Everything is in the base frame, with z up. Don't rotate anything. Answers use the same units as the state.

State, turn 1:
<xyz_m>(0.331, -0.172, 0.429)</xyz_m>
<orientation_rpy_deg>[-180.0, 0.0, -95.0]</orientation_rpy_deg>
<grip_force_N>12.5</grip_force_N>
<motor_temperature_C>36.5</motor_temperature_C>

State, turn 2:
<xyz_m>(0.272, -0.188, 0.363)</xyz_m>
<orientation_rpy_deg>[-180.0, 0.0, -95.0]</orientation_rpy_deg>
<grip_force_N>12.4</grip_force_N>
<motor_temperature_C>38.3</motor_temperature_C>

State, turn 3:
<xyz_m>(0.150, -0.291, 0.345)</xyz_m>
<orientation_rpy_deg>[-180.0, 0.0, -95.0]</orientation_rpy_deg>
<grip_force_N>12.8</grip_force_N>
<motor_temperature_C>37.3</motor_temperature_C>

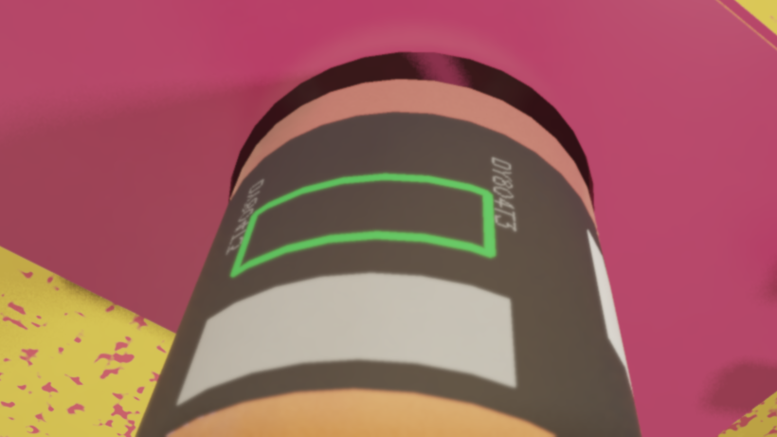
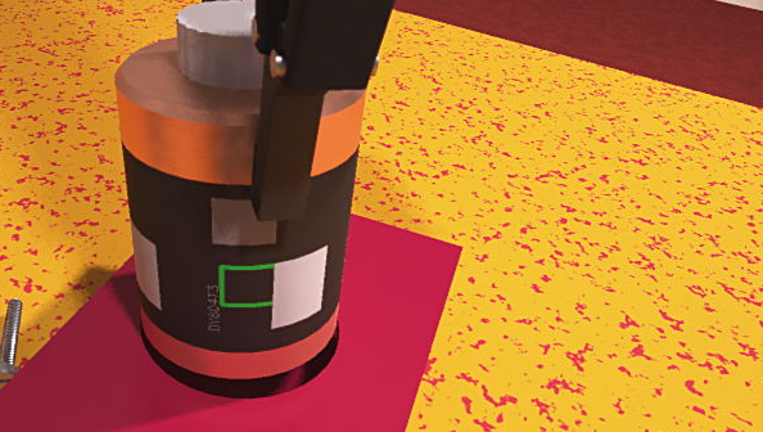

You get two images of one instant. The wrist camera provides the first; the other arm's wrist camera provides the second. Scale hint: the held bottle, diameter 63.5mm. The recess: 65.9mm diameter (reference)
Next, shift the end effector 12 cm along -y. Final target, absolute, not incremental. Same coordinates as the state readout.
(0.150, -0.411, 0.345)
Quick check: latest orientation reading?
[-180.0, 0.0, -95.0]
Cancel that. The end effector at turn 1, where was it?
(0.331, -0.172, 0.429)
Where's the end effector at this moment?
(0.150, -0.291, 0.345)
